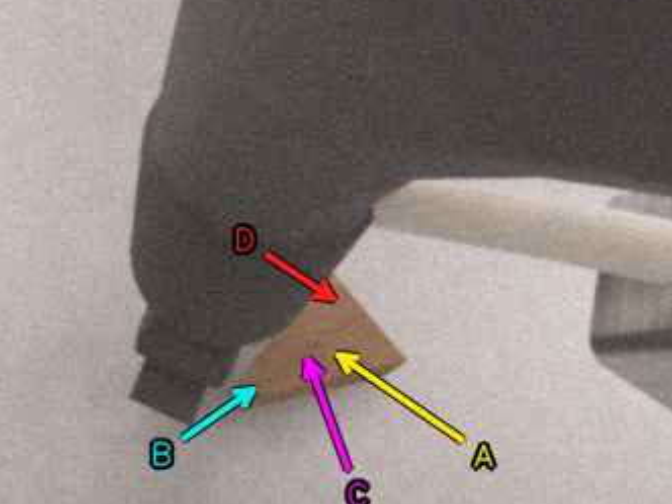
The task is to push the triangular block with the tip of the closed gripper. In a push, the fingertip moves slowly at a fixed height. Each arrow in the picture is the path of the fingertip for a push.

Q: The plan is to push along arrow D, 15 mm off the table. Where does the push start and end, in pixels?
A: From (267, 255) to (332, 298)

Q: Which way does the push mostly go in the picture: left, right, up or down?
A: right

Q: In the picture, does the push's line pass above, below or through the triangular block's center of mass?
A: Above it

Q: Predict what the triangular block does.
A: It slides, and turns clockwise by about 35° (seen from above).
